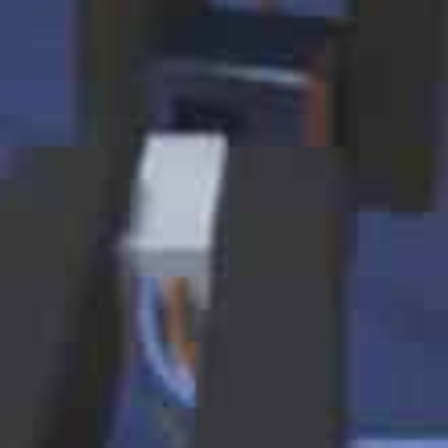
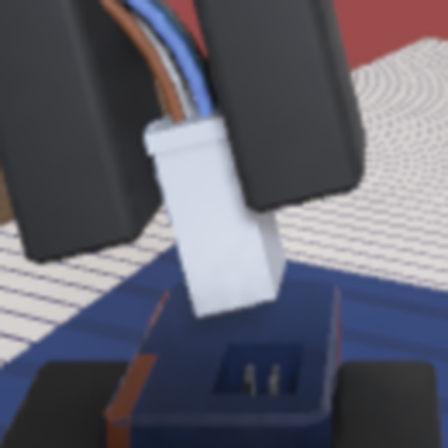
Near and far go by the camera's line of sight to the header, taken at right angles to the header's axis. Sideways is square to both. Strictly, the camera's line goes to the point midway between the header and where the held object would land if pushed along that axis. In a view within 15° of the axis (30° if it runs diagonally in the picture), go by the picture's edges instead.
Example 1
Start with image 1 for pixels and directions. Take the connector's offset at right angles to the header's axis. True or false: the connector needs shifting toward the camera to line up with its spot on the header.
False

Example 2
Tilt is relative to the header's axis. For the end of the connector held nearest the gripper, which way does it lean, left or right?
right
